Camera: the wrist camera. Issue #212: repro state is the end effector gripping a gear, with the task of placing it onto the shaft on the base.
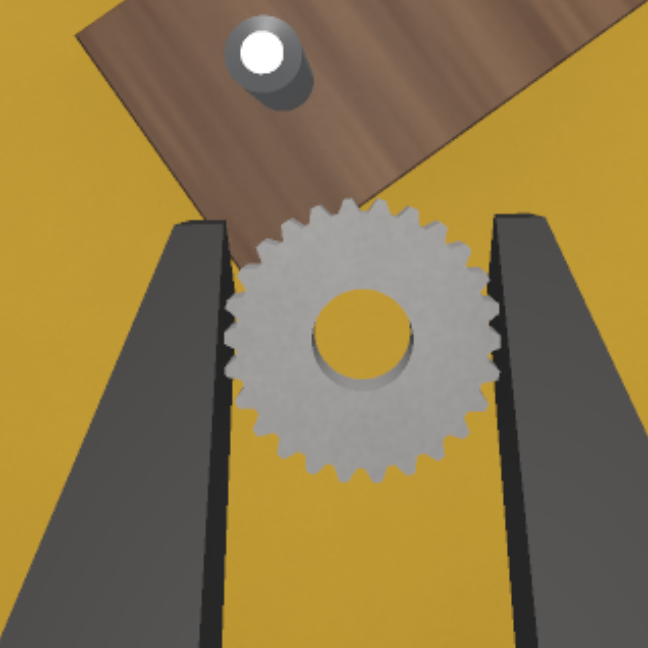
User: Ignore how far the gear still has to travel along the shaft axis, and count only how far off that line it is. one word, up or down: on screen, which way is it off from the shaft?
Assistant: down
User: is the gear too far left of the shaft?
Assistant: no
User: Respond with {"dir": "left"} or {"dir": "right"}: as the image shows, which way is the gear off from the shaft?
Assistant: {"dir": "right"}
